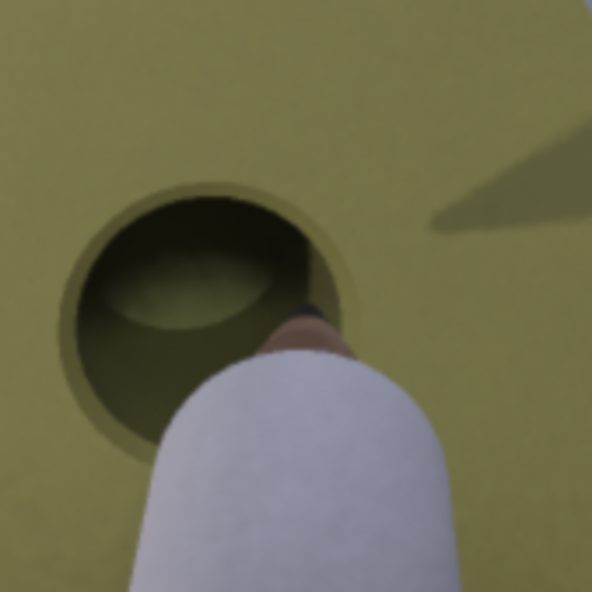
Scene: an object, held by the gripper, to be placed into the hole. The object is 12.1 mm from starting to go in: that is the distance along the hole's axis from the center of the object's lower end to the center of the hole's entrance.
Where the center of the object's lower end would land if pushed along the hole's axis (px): (289, 269)
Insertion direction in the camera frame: [-0.09, -0.20, 0.98]
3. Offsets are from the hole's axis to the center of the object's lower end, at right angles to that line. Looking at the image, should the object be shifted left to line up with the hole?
Yes
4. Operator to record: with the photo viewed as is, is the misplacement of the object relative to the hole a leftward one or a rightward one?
Rightward
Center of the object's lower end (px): (308, 315)
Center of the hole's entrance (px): (210, 330)
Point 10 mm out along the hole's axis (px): (221, 371)
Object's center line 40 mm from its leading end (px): (299, 525)
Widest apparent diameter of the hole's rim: 268 px
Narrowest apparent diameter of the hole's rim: 257 px
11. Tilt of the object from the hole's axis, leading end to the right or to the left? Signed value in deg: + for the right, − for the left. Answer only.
6
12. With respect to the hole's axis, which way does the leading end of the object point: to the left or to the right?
Right
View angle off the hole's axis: 15°
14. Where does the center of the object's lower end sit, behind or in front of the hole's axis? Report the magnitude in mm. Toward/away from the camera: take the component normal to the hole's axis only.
In front, 2.2 mm
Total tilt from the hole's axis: 7°
